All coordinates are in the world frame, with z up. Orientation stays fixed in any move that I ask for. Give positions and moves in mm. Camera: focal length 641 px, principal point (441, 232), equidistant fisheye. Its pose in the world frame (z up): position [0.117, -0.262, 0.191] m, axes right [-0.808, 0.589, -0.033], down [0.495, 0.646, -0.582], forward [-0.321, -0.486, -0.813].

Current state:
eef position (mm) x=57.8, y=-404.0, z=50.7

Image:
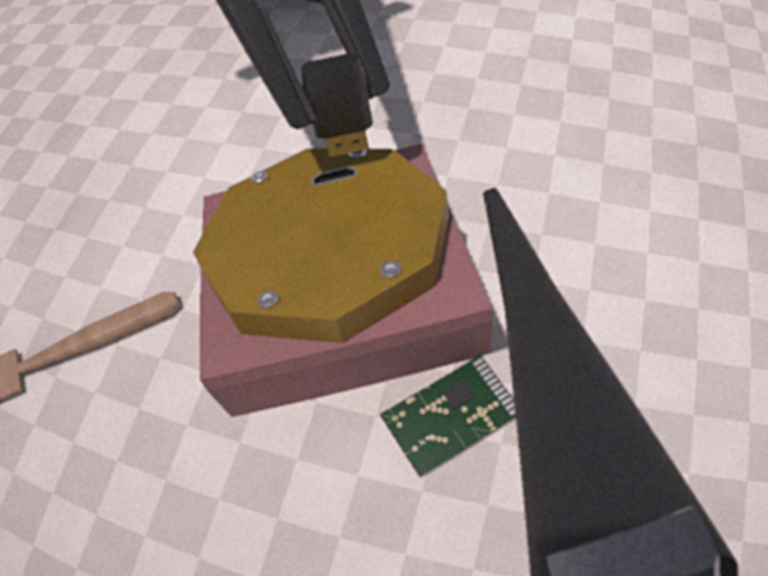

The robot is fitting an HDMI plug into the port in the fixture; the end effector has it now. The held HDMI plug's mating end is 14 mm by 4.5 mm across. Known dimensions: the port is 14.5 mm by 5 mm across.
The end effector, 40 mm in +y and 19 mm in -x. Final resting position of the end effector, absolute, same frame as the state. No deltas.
x=38.8, y=-364.0, z=50.7
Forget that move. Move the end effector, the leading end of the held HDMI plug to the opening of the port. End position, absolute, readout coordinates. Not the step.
x=66.0, y=-402.3, z=44.6
